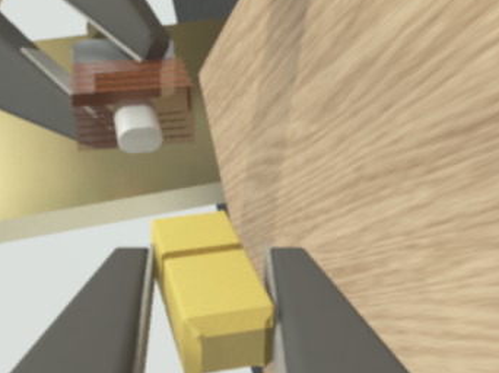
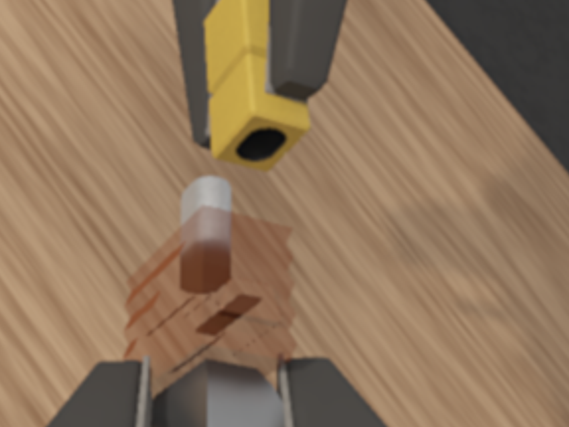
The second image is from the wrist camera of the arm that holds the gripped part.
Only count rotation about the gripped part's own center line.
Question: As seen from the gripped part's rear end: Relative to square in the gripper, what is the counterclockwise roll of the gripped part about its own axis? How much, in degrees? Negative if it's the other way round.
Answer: -27.8
